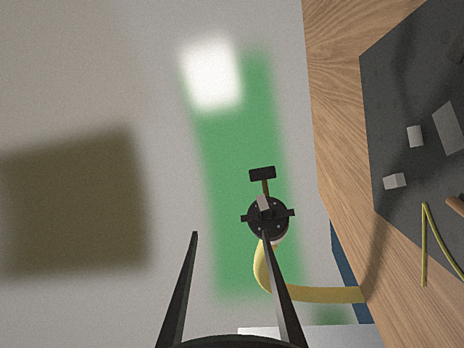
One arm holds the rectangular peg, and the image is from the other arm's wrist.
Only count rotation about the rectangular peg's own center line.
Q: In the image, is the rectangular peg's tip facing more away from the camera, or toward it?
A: Toward
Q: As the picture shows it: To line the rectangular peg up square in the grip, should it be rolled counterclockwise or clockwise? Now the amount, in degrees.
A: 11° clockwise
